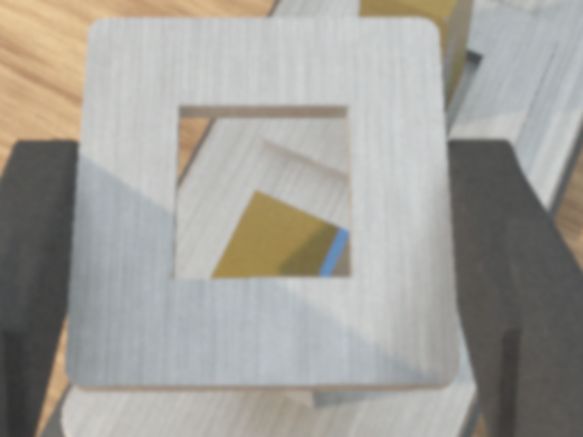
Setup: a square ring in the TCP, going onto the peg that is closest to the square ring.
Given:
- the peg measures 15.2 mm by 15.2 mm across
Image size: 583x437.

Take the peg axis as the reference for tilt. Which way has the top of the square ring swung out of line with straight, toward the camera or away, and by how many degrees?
Toward the camera, 5°
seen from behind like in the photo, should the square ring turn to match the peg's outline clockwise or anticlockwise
clockwise
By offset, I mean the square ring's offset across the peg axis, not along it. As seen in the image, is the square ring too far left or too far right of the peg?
Too far left
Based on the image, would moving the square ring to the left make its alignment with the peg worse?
Yes
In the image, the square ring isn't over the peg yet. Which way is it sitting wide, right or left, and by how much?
Left, 1.0 mm
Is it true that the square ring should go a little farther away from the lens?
Yes
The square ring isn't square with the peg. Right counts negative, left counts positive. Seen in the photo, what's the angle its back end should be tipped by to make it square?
3°
